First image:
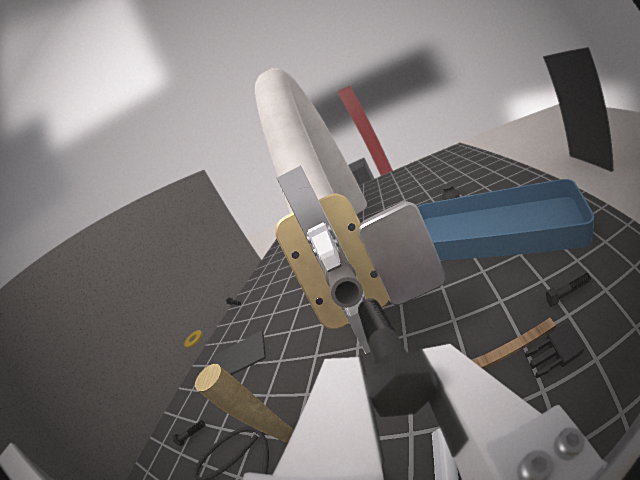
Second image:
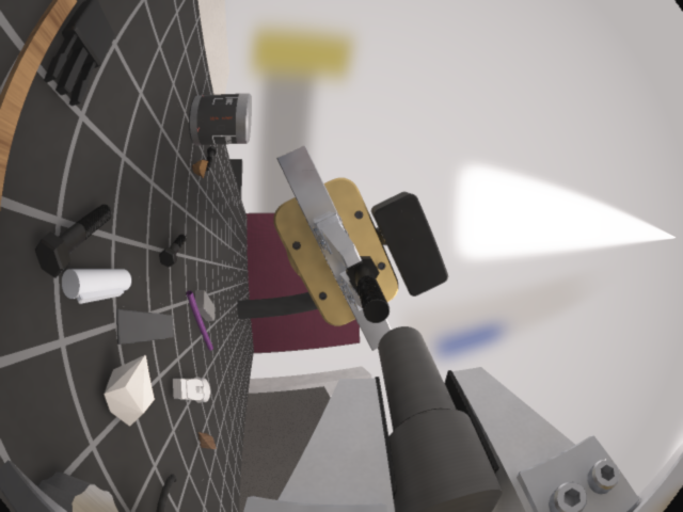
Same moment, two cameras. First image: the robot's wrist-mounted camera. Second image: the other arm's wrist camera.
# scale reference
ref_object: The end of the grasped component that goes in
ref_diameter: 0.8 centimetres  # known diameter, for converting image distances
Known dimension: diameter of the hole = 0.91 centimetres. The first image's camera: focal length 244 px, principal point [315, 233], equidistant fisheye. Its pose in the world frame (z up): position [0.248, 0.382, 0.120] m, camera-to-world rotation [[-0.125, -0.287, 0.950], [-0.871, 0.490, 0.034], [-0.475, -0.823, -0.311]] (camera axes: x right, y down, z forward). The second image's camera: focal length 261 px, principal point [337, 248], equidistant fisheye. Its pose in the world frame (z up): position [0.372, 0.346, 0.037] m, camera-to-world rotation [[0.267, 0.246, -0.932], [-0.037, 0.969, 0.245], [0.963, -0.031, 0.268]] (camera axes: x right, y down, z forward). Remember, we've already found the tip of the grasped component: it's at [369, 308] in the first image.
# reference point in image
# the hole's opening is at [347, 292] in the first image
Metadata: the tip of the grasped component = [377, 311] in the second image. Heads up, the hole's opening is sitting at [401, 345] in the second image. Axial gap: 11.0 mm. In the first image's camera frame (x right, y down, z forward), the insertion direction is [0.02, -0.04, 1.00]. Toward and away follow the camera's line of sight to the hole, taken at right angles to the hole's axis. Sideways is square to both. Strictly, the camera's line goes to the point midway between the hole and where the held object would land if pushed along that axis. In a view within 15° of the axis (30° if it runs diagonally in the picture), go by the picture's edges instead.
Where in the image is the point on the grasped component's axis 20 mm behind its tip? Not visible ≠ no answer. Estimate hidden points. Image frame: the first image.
[381, 337]

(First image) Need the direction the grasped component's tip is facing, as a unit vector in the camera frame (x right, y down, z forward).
[0.04, -0.09, 1.00]

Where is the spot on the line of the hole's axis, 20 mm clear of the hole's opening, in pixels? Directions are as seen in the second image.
[389, 310]

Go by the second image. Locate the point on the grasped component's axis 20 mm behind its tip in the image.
[368, 287]

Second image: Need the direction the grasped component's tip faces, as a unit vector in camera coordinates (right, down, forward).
[0.01, 0.21, -0.98]

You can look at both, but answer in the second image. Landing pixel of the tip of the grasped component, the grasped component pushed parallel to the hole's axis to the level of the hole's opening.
[382, 332]

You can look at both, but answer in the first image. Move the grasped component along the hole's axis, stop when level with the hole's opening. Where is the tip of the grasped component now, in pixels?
[363, 299]

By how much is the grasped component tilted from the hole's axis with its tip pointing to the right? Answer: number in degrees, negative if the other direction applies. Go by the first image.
2

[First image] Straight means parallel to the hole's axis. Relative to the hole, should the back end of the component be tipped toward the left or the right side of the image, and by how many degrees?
Toward the right side, 2 degrees

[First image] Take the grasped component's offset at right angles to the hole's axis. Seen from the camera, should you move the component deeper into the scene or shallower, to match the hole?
Shallower

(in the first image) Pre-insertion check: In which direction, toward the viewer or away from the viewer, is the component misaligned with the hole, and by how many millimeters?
Away from the viewer, 5 mm

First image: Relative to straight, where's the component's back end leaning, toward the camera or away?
It's leaning away from the camera.

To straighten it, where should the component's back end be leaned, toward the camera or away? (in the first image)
It should be leaned toward the camera.

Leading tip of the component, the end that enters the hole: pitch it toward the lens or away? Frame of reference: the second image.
Away
